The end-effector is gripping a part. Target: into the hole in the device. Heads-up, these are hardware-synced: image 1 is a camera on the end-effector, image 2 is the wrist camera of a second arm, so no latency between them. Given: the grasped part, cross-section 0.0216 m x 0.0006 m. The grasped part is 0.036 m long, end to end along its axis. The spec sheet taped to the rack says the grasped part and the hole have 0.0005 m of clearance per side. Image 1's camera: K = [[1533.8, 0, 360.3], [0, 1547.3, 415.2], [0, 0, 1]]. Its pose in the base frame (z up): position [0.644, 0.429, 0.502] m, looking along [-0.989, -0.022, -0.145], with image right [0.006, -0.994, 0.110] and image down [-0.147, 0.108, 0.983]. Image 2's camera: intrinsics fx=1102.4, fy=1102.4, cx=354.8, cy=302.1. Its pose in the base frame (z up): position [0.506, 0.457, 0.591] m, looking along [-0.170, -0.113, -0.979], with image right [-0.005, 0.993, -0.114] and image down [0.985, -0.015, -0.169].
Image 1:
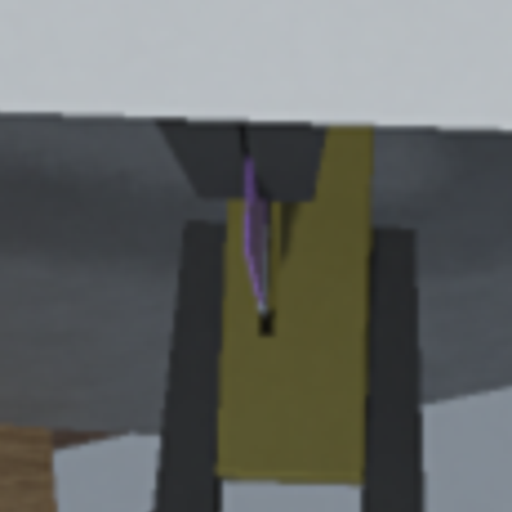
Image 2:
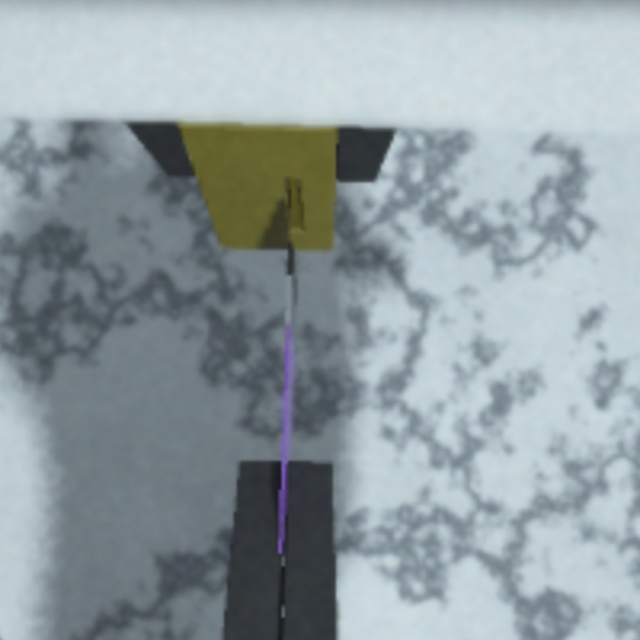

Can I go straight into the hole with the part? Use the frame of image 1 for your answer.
Yes. It's lined up and straight, so guide it straight in.
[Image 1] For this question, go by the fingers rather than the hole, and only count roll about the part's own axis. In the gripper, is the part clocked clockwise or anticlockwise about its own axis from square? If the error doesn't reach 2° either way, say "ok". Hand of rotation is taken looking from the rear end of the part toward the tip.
ok
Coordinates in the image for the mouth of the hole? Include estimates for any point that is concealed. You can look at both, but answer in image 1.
(270, 236)
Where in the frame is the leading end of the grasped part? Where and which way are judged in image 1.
(267, 221)
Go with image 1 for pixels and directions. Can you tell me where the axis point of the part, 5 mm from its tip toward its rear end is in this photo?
(266, 211)
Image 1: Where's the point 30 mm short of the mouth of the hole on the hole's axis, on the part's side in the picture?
(258, 169)
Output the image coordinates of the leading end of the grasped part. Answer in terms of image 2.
(293, 264)
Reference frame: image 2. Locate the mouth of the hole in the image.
(294, 207)
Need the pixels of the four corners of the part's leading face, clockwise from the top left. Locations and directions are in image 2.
(287, 242), (293, 242), (297, 283), (293, 283)
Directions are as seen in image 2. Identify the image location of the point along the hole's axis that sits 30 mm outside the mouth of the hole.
(287, 439)
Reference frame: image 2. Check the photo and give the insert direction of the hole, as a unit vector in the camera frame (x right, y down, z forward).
[0.02, -0.98, 0.21]
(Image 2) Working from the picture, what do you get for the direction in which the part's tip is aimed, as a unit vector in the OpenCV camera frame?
[0.02, -0.98, 0.21]
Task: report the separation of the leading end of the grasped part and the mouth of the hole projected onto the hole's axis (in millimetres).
7.7
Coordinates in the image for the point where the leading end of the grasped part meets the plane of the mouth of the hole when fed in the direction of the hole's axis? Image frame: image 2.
(294, 207)
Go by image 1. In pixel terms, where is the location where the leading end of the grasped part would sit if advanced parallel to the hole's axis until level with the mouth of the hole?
(270, 236)
